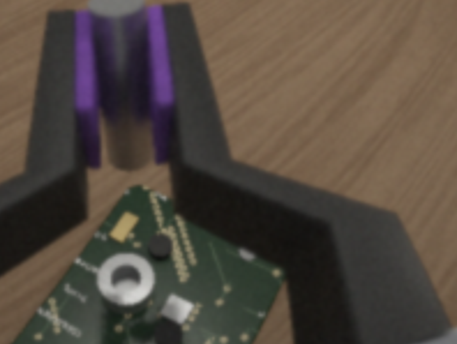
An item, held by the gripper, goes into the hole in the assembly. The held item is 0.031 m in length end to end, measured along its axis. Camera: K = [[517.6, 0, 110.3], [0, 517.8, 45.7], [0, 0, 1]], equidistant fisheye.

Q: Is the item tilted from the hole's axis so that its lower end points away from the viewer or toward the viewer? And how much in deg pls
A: 10° toward

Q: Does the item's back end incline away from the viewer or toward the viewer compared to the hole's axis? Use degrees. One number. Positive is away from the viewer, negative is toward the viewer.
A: 10
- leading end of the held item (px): (129, 154)
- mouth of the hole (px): (125, 278)
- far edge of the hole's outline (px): (124, 264)
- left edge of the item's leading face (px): (107, 157)
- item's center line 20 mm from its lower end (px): (121, 63)
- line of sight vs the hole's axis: 21°
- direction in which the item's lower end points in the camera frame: [0.09, 0.83, 0.55]
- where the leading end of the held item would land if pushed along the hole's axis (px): (138, 277)
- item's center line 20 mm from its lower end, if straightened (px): (124, 78)
